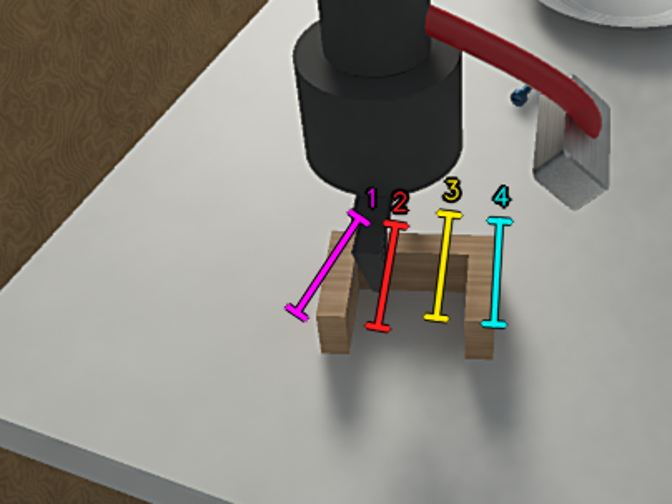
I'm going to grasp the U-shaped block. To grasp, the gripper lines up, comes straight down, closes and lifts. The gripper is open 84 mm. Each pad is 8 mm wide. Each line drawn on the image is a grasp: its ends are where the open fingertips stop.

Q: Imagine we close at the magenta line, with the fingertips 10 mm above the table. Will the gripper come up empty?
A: Yes.
